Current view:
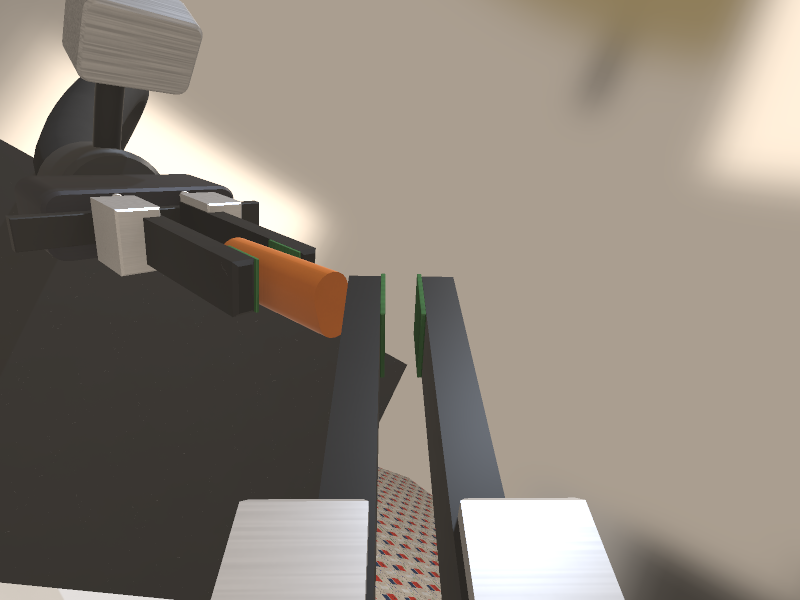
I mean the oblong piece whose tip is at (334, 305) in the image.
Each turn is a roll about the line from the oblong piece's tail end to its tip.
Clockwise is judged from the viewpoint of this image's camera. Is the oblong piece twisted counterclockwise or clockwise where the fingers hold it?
Counterclockwise
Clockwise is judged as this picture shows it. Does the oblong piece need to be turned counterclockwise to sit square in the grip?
No
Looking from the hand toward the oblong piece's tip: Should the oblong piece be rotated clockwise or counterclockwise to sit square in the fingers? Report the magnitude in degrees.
15 degrees counterclockwise
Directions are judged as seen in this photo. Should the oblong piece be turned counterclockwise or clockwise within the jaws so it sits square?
Clockwise
